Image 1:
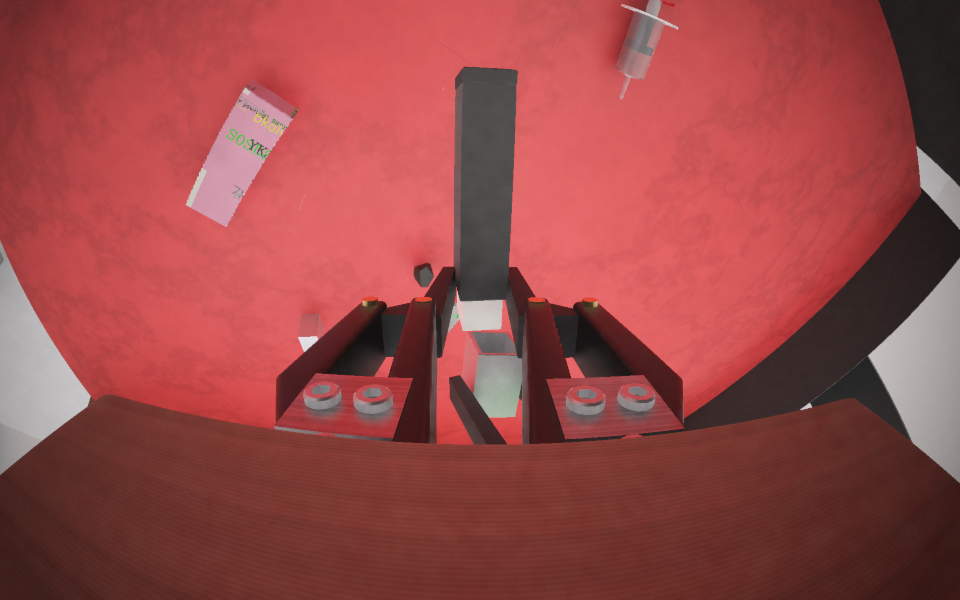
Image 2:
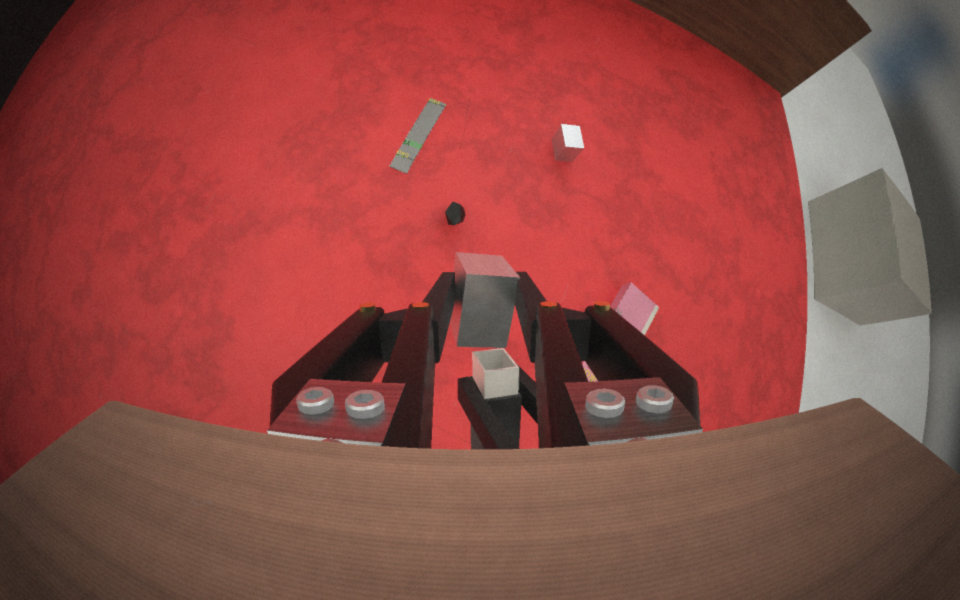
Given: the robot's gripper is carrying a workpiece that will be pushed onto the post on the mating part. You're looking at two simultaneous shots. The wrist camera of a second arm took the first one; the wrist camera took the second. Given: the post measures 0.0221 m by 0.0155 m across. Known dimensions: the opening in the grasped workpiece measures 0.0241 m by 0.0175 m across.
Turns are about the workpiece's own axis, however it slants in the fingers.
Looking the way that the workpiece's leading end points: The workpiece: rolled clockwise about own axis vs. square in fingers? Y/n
No
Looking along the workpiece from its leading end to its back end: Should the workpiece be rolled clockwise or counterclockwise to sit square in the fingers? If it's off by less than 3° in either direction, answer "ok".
Counterclockwise
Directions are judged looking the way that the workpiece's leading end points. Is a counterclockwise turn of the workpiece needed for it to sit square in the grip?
No
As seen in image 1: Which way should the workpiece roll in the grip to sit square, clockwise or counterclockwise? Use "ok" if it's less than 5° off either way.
Counterclockwise
